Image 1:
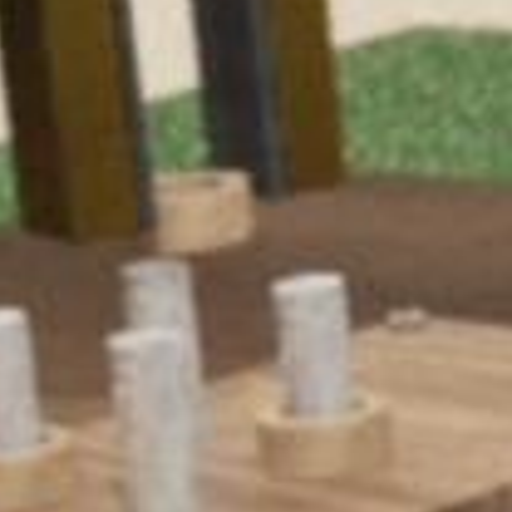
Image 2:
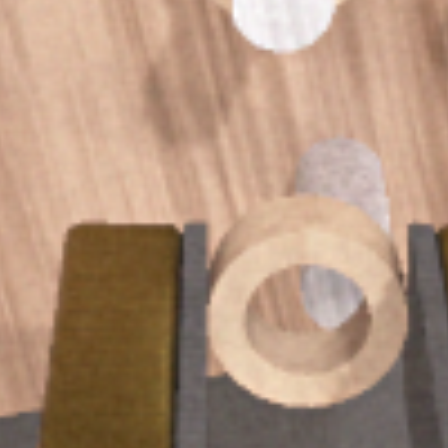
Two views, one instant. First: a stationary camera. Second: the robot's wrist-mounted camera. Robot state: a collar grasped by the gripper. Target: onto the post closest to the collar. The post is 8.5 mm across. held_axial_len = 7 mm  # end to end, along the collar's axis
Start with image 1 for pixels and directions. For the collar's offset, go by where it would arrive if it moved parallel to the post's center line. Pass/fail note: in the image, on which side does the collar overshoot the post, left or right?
Right
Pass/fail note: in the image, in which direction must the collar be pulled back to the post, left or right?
Left
